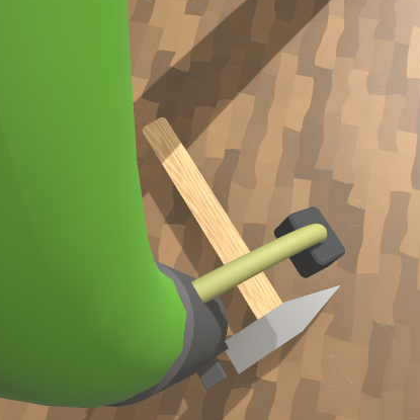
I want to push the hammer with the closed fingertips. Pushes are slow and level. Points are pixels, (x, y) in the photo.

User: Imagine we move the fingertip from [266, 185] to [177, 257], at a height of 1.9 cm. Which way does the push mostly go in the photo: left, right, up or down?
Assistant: left

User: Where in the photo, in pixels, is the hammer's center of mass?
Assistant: [268, 314]

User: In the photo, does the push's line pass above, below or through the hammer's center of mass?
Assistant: Above it

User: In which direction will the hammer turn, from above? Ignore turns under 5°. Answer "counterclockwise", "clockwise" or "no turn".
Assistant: counterclockwise
